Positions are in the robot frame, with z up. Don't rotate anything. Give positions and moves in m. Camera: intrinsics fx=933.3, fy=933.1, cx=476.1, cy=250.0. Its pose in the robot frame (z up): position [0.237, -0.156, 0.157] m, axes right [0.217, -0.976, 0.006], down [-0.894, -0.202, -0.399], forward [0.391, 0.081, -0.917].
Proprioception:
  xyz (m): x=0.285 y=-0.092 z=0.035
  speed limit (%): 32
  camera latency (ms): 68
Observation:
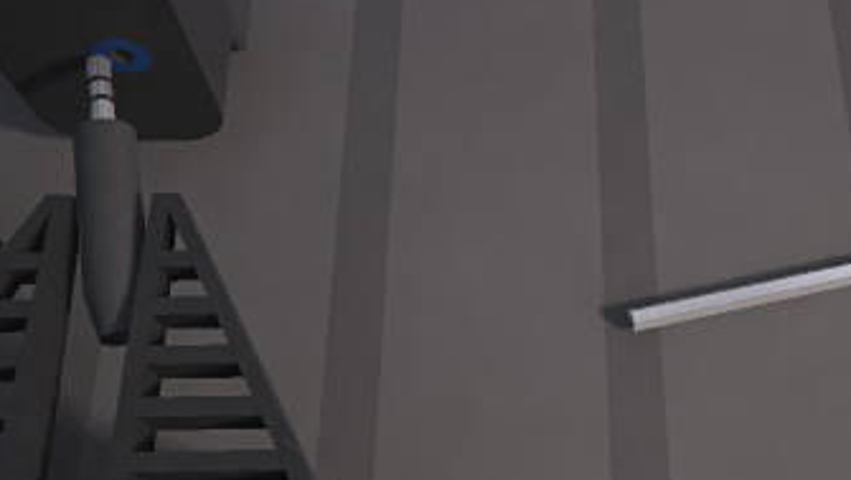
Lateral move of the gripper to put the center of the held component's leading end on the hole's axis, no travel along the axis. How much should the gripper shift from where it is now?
x=0.001 y=-0.003 z=-0.002

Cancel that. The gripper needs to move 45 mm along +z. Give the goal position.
x=0.285 y=-0.092 z=0.080
